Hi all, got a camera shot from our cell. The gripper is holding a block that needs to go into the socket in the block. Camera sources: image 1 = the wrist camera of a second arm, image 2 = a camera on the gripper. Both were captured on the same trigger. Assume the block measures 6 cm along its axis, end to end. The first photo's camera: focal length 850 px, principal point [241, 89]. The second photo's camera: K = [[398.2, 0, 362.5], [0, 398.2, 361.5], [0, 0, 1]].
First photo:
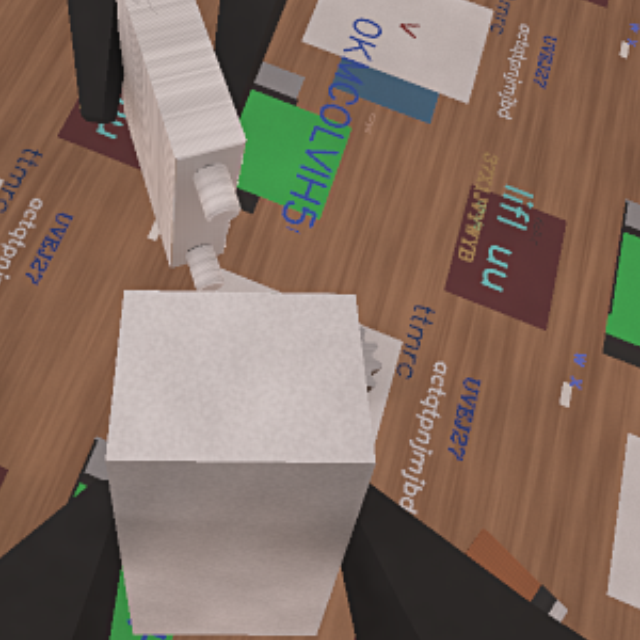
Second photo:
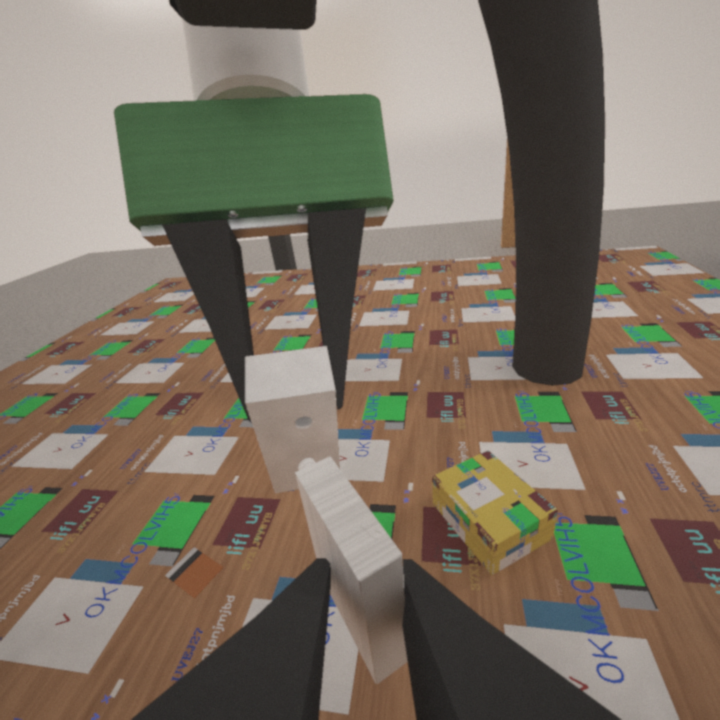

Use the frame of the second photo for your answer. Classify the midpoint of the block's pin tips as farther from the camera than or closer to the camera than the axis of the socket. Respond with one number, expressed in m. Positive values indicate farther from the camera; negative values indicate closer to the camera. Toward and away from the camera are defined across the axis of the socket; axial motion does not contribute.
-0.0081
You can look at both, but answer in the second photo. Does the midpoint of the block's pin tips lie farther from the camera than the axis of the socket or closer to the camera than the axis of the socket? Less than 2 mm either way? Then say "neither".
Closer
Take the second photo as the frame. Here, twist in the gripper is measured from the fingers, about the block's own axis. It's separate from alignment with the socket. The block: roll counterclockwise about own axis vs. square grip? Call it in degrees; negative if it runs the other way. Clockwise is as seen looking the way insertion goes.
8
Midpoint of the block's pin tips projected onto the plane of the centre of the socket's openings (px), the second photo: [306, 440]
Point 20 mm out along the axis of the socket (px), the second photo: [312, 485]
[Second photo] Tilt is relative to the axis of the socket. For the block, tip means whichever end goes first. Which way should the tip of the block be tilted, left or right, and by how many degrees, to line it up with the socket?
Right, 18 degrees
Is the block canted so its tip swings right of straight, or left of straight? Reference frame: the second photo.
Left
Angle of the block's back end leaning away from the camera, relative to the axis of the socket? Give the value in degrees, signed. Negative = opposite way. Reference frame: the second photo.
-18
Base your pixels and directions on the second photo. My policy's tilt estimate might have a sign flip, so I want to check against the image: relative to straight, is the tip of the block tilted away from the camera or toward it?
The tip is tilted away from the camera.
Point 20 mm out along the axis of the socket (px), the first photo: [215, 326]
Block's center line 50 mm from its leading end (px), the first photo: [157, 71]
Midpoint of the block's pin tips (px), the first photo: [217, 256]
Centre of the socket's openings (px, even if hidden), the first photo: [214, 414]
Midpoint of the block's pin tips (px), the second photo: [314, 502]
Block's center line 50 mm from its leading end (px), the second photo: [372, 600]
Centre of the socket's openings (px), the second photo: [308, 449]
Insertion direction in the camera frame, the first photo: [0.01, 0.68, -0.73]
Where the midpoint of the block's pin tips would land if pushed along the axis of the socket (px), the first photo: [214, 395]
